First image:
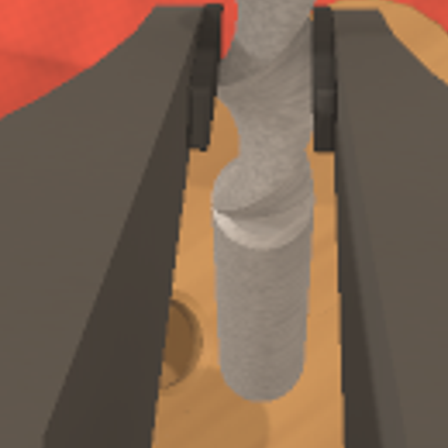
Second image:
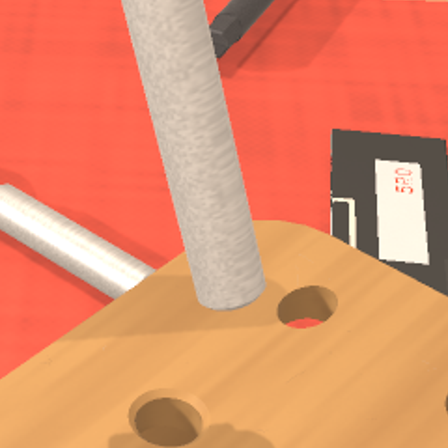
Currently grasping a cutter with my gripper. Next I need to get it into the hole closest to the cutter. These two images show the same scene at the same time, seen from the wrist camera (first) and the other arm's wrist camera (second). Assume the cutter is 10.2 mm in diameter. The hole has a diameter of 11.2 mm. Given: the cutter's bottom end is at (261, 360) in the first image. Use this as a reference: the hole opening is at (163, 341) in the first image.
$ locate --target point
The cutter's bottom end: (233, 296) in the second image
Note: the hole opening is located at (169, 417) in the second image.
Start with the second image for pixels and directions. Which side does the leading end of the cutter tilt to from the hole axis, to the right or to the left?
Right
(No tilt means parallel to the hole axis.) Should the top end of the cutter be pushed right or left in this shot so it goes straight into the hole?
Right.
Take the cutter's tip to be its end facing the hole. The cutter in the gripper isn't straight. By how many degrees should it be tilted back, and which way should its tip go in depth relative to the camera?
11°, tip away from the camera
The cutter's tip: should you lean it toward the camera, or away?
away
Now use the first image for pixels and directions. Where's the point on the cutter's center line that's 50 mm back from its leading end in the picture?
(263, 184)
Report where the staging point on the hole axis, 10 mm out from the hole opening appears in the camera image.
(177, 337)
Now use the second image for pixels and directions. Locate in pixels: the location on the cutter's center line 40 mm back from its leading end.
(170, 32)
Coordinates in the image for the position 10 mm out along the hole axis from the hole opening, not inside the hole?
(173, 372)
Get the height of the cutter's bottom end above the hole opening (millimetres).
27.3 mm
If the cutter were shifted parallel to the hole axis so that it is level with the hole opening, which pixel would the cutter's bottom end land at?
(215, 424)
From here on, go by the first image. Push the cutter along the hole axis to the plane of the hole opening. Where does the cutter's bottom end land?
(213, 368)
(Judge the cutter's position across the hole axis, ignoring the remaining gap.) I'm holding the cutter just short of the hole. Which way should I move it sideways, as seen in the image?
Left.
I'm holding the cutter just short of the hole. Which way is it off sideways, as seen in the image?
Right.
